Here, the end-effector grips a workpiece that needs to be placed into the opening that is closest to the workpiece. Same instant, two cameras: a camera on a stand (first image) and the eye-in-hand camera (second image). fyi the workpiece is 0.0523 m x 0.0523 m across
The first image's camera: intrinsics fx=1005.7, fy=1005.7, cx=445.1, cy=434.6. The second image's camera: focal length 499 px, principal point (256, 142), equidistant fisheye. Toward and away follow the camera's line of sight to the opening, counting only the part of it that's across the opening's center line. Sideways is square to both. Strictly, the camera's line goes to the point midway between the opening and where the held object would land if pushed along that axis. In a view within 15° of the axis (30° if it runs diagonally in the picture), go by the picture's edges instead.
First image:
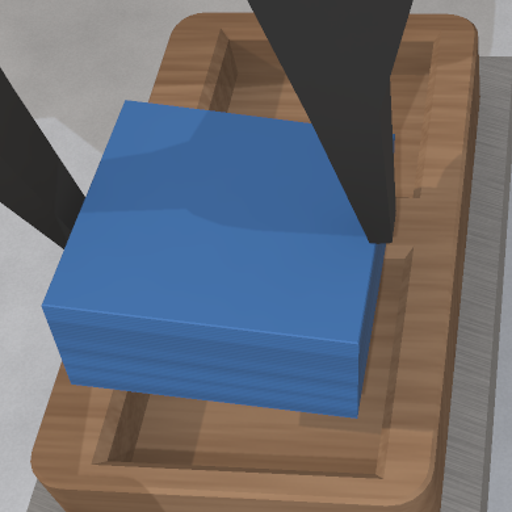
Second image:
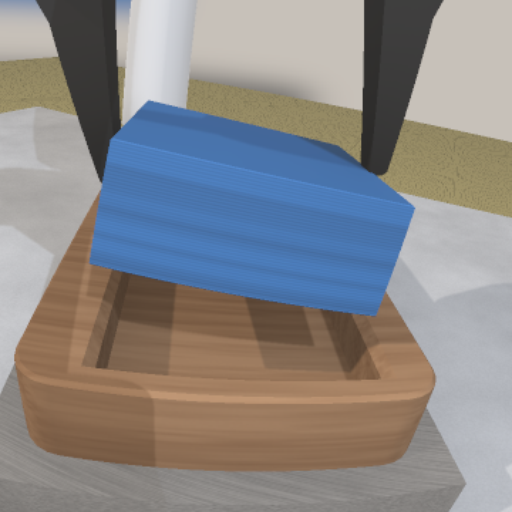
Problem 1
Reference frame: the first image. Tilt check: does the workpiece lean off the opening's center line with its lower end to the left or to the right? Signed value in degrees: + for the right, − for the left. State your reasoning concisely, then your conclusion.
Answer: Lower end at (243, 294)
20 mm back along its center line: (234, 221)
If it were straight, that would be at (217, 225)
The difference has a component of 16.6 px to the right
At about 5.61 px/mm, that's 16.6 / 5.61 = 3.0 mm
Its back end leans asin(3.0 / 20) = 9° that way, so its lower end points to the left
So: -9
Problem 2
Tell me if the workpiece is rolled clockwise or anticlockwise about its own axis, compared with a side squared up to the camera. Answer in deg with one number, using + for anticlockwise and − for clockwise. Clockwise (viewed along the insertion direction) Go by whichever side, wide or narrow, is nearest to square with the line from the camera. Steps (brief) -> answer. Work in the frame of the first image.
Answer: Across its lower end, its midline runs from (110, 278) to (375, 310)
Square to the camera, that would run from (105, 307) to (374, 282)
So it's rolled about 17° clockwise
So: -17
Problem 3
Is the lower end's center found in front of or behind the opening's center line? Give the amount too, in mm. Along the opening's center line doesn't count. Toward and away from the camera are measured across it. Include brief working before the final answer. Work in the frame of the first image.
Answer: The first image: lower end at (243, 294), opening at (261, 349)
The second image: lower end at (230, 239), opening at (235, 294)
Let g be the gap along the axis, d the offset away from the first image's camera, and s the offset to the right in the first image
s ≈ 0.3 mm
In the first image it looks 11.2 mm out along the axis: 0.61 g + 0.79 d = 11.2
In the second image it looks 12.1 mm out along the axis: 0.85 g + 0.44 d + 0.29 s = 12.1
Solving: g = 11.3 mm, d = 5.4 mm
So: Behind, 5.4 mm
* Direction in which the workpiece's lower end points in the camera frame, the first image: [-0.08, 0.55, 0.83]
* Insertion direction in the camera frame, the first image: [0.06, 0.51, 0.86]
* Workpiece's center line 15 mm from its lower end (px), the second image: (247, 175)
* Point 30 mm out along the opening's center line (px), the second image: (252, 166)
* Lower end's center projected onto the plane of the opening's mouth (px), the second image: (225, 282)
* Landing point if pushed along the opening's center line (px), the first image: (255, 328)
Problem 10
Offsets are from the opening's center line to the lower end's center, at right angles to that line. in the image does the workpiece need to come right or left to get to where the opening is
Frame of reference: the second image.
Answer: right
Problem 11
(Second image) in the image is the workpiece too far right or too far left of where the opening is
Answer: too far left
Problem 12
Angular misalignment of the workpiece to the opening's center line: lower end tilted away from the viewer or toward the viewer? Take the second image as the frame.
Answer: Toward
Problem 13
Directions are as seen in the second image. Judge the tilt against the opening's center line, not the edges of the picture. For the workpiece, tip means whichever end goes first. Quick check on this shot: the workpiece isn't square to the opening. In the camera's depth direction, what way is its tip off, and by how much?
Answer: Toward the camera, 4°
